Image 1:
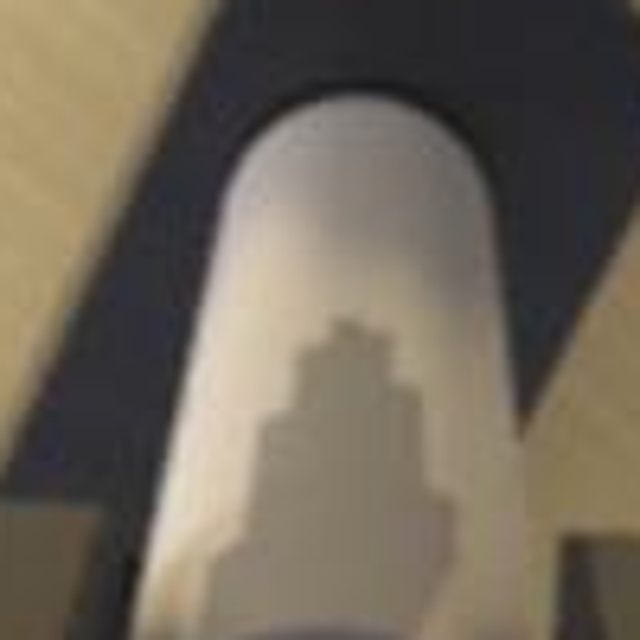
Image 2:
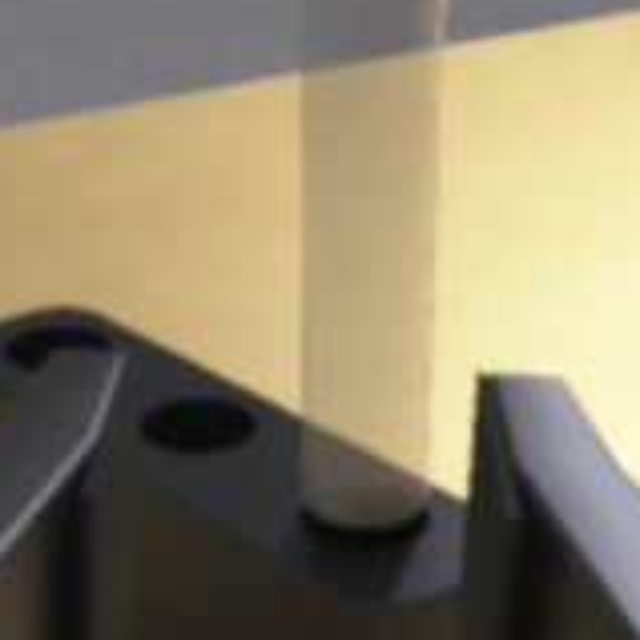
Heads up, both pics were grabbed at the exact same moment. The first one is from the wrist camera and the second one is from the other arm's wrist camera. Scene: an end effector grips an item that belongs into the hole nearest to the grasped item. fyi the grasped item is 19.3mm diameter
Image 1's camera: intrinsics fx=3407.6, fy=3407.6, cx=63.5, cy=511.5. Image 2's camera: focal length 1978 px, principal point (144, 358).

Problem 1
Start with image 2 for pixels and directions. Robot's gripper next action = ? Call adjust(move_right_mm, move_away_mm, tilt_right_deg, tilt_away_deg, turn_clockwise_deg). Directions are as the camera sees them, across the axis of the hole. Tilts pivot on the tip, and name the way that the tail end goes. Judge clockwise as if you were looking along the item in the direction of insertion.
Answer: adjust(0.0, 0.0, 0, 0, 0)
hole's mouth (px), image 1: (357, 217)
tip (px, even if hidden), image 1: (357, 227)
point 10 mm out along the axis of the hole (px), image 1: (355, 248)
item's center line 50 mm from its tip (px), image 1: (347, 418)
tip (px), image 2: (364, 498)
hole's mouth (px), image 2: (364, 516)
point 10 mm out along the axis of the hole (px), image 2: (365, 460)
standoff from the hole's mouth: 3.2 mm
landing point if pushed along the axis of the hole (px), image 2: (364, 517)
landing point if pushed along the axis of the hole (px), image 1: (357, 217)
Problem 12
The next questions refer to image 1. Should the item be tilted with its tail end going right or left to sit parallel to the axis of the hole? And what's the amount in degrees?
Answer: 0°
